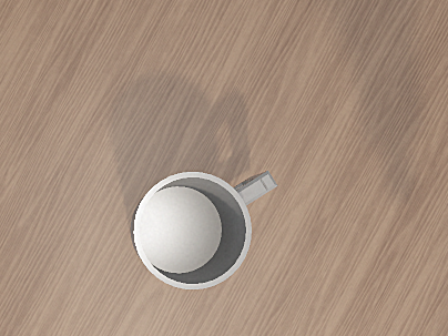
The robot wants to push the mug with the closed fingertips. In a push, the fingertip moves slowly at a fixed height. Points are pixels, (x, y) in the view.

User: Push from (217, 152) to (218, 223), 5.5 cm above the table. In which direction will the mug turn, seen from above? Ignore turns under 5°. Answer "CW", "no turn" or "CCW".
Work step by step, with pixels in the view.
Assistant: In the view, it goes mostly down.
The center of mass is at (190, 225).
The push's line passes right of the center of mass.
Pushing down, right of the center of mass, turns it clockwise.
Answer: CW
